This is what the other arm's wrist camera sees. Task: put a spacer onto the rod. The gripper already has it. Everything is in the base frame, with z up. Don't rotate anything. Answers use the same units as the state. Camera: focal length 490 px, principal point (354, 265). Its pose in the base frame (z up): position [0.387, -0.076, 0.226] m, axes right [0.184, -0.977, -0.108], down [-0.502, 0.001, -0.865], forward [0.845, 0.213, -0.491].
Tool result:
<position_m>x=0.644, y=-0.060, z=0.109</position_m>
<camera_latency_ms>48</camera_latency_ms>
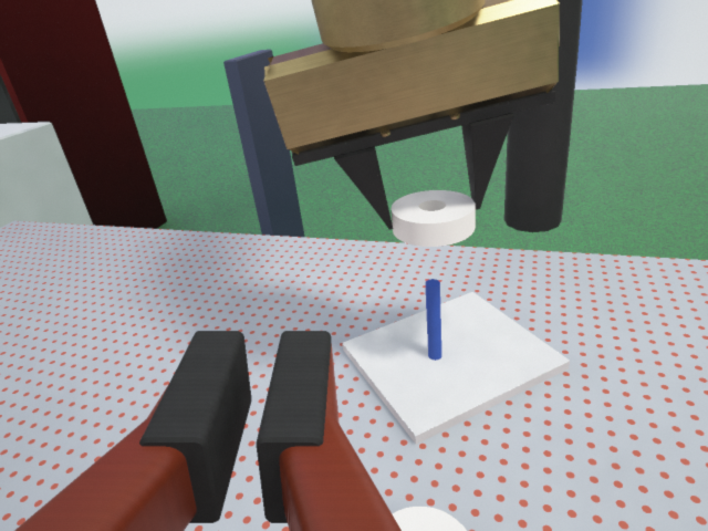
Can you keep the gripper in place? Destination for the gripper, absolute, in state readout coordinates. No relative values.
x=0.644, y=-0.060, z=0.109
